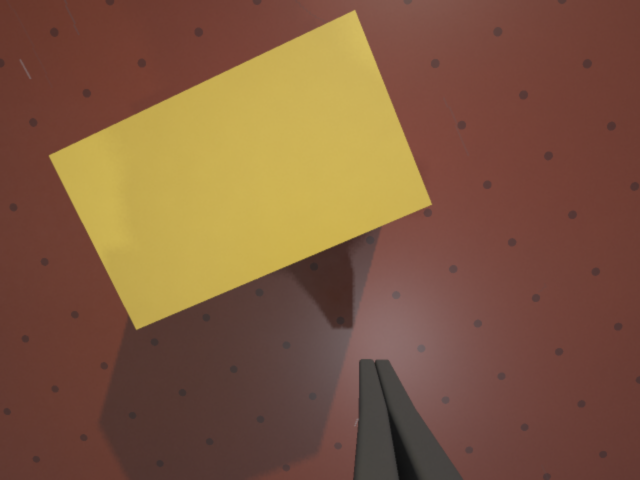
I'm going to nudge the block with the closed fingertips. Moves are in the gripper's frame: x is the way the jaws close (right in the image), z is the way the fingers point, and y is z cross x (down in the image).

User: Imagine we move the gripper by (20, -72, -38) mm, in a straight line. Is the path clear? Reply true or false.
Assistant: true
